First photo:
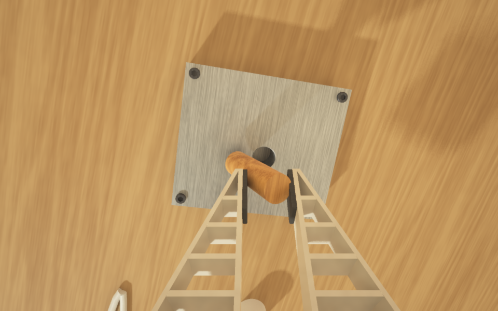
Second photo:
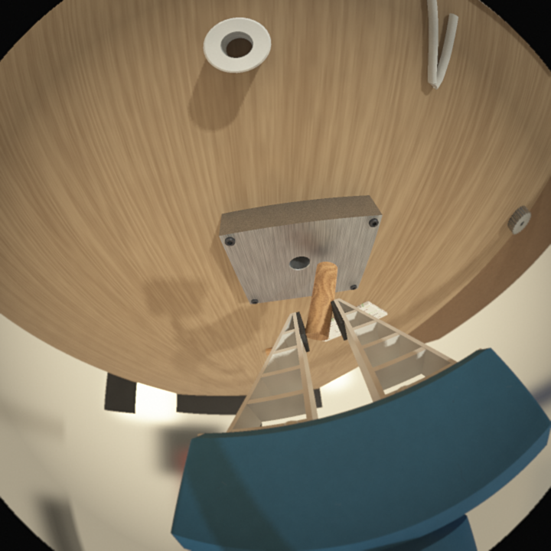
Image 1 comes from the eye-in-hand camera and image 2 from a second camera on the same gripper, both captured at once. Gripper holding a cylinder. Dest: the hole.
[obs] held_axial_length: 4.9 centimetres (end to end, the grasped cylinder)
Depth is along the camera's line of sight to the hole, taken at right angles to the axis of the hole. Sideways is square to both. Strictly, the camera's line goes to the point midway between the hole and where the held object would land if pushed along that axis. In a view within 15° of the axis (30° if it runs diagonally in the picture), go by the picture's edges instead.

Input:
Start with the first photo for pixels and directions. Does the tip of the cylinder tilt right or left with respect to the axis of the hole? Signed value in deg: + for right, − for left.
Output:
-18.1
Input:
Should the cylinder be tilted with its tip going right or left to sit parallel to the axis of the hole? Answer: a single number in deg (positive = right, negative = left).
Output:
18.1
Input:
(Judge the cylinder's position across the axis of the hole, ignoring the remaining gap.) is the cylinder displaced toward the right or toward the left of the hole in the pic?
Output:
toward the left
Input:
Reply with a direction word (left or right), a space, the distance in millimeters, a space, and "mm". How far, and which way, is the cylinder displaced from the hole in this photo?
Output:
left 16.8 mm
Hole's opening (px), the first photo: [263, 158]
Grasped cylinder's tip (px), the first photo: [236, 163]
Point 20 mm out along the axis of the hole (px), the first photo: [269, 167]
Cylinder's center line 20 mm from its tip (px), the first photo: [250, 172]
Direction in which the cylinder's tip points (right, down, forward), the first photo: [-0.43, -0.22, 0.88]
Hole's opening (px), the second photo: [299, 263]
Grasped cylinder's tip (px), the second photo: [327, 267]
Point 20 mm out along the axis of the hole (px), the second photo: [304, 286]
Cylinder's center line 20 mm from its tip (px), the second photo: [323, 293]
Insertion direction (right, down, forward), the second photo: [-0.08, -0.82, 0.56]
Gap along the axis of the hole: 9.2 mm
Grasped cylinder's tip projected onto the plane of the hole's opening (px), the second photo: [324, 257]
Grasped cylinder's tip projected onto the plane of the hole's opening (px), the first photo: [235, 159]
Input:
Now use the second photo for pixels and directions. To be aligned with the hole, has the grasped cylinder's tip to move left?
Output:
Yes
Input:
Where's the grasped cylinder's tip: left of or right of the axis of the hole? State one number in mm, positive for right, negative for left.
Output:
18.0
